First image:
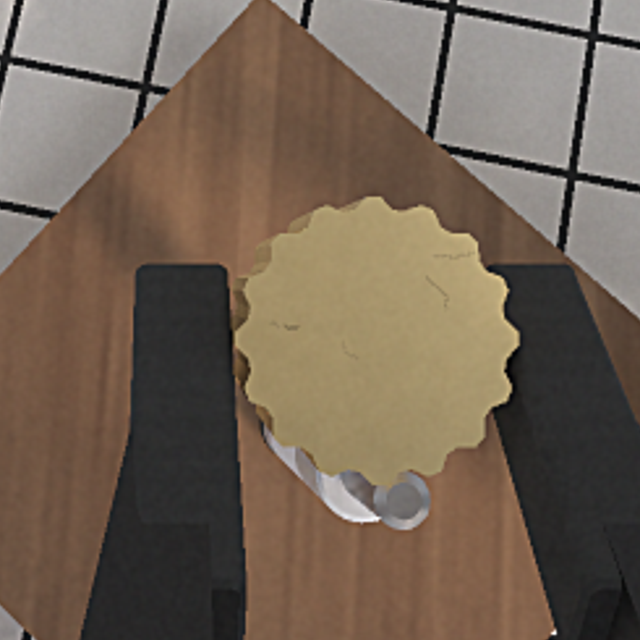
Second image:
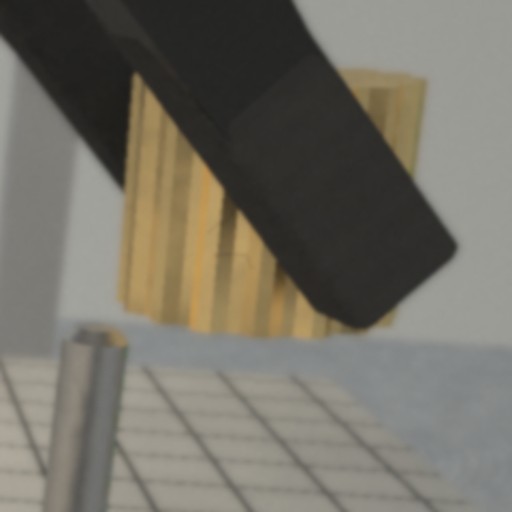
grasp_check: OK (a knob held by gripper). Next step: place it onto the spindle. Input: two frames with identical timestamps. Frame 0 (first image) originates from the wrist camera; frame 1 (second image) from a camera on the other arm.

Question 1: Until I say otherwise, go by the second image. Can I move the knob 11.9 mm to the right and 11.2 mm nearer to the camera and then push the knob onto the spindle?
No. That move goes the wrong way. Swing the knob's tail end 3 degrees to the right, pivoting on its leading end. Shift the knob 11.9 mm to the left and 11.2 mm nearer to the camera. Then push it straight on.
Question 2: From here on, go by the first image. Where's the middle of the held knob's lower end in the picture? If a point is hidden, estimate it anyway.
[343, 329]
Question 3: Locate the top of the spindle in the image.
[404, 501]
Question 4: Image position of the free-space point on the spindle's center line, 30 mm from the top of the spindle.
[486, 555]
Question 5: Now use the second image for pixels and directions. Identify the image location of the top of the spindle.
[97, 327]
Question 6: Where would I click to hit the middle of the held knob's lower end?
[253, 307]
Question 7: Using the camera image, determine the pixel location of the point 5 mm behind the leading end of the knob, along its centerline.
[259, 248]
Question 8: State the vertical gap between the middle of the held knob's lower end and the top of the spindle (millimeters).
0.7
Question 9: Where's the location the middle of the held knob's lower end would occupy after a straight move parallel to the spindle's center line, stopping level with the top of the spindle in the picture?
[252, 316]
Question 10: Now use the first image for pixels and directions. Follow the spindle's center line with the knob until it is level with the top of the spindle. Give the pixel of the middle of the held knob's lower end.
[342, 329]
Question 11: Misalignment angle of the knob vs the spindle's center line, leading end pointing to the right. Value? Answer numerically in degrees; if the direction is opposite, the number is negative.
0
